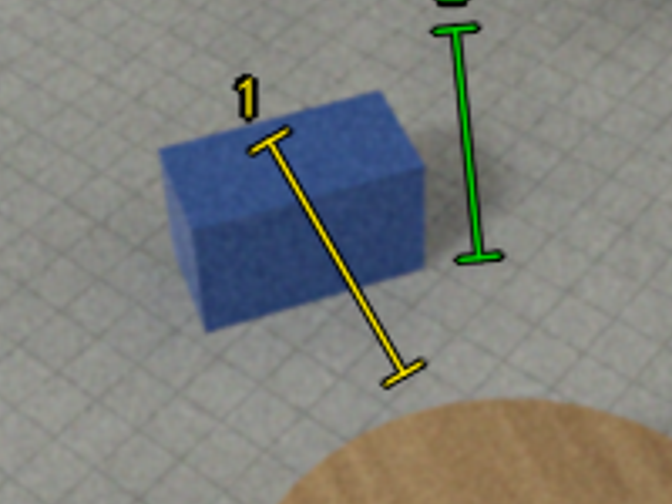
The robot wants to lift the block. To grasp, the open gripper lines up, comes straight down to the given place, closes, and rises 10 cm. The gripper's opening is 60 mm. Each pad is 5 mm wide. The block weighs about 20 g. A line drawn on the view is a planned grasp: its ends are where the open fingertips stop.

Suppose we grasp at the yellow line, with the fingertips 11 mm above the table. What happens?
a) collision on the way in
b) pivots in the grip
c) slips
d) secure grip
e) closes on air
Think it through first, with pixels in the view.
Open fingertips: (269, 141) and (403, 373)
Way in: clear.
The fingers overlap it by 14 mm from their tips.
Width at the pads: 20 mm
Once gripped, the pads press on it head-on.
Weight: about 20 g
Center of mass: (294, 210), 3 mm horizontally from the middle of where it's gripped
The pads can hold that.
Answer: d
